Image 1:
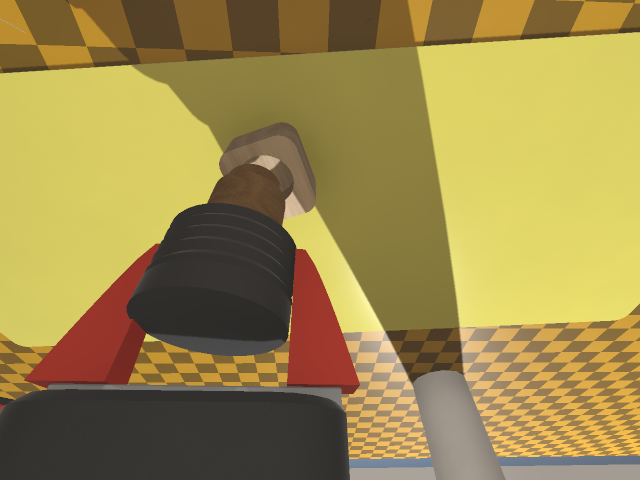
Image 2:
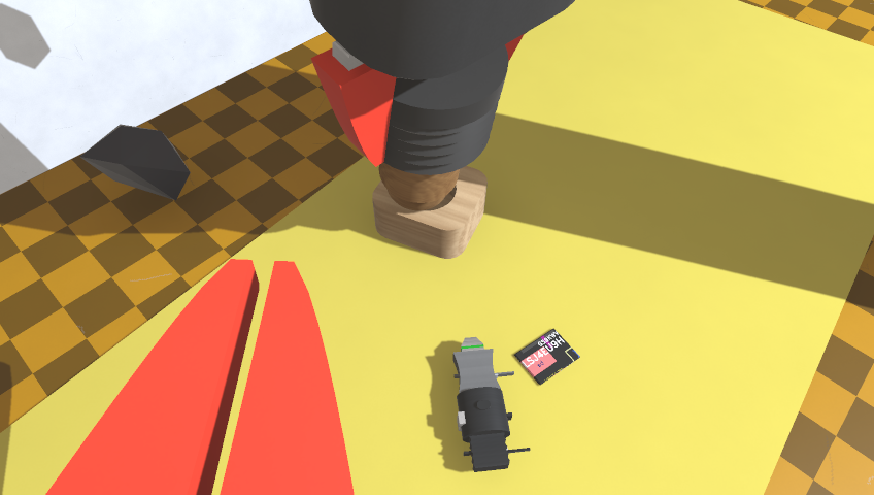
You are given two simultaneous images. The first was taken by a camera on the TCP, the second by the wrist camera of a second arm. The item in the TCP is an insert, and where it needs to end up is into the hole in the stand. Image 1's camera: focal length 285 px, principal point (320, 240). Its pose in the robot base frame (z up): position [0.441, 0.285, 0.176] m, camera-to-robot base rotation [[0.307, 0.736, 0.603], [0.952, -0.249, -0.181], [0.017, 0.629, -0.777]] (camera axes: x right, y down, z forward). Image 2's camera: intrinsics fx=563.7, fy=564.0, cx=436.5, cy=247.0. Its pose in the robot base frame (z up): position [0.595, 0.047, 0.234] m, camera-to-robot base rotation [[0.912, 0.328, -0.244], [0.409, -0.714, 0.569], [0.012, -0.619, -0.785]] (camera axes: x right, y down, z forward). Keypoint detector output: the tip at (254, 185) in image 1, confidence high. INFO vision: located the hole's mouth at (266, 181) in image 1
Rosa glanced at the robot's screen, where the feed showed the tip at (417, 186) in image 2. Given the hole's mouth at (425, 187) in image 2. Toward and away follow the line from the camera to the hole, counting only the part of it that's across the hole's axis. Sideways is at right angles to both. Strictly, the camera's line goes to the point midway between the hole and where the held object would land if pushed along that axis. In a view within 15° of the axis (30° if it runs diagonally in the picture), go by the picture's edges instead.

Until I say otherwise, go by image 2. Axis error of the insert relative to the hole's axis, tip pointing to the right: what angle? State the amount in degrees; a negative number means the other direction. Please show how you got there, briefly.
Tip at (417, 186)
50 mm back along its center line: (424, 118)
If it were straight, that would be at (415, 105)
The difference has a component of 9.3 px to the right
At about 2.3 px/mm, that's 9.3 / 2.3 = 4.0 mm
Its back end leans asin(4.0 / 50) = 5° that way, so its tip points to the left
Answer: -5
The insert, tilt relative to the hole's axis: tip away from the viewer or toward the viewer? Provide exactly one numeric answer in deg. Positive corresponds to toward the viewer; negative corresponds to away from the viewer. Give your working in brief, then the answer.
If it were straight, the insert would be seen about 44° from end-on
It's seen about 36° from end-on
Its back end leans 44 - 36 = 8° toward the viewer, so its tip points away from the viewer
Answer: -8
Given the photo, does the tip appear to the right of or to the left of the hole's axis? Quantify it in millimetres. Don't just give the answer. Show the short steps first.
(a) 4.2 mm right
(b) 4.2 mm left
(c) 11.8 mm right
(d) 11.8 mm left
Tip at (417, 186), hole at (425, 187)
Gap along the axis ≈ 5.4 mm
Pushed straight in, it lands at (417, 193)
Its miss has a component of 8.2 px to the left
Scale that way ≈ 1.93 px/mm
Offset = 8.2 / 1.93 = 4.2 mm
Answer: b
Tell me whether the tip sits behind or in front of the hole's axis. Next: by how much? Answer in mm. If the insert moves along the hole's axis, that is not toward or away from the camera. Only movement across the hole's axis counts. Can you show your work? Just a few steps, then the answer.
Image 2: tip at (417, 186), hole at (425, 187)
Image 1: tip at (254, 185), hole at (266, 181)
Let g be the gap along the axis, d the offset away from image 2's camera, and s the offset to the right in image 2
s ≈ -4.2 mm
In image 2 it looks 0.8 mm out along the axis: 0.7 g + 0.72 d + 0.01 s = 0.8
In image 1 it looks 4.3 mm out along the axis: 0.48 g - 0.79 d + 0.39 s = 4.3
Solving: g = 5.5 mm, d = -4.2 mm
Answer: in front, 4.2 mm
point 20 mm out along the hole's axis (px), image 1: (261, 199)
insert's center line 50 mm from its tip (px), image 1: (234, 253)
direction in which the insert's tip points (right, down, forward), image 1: [0.04, -0.75, 0.66]
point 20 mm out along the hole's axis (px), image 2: (425, 159)
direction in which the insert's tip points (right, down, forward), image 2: [-0.10, 0.49, 0.87]
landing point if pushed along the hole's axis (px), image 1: (256, 181)
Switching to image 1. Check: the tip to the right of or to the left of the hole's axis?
left
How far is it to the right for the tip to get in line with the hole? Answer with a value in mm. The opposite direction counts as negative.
5.6
